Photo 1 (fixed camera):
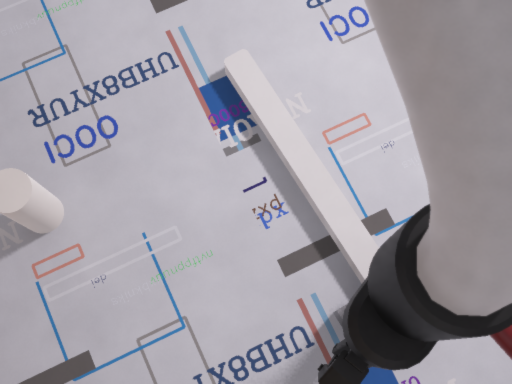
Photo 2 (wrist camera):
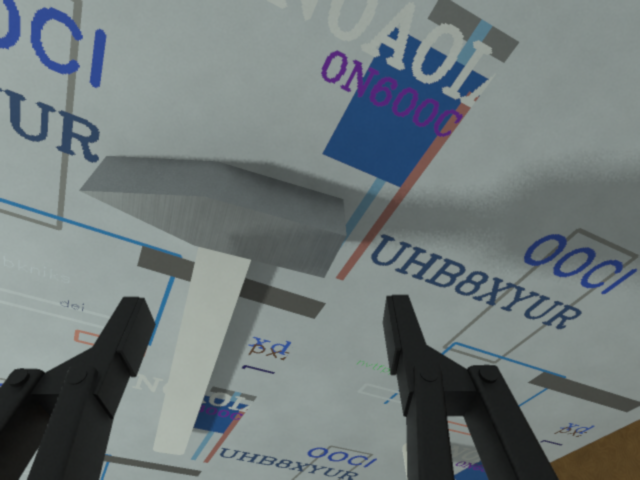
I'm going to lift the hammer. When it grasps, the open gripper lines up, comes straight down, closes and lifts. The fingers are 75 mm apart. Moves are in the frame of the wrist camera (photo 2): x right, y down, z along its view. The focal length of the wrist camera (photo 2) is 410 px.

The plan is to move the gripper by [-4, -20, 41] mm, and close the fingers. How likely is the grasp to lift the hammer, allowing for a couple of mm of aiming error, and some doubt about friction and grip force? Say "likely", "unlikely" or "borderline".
borderline

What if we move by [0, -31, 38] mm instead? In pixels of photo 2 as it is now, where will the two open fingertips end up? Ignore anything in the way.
[188, 221] and [369, 219]
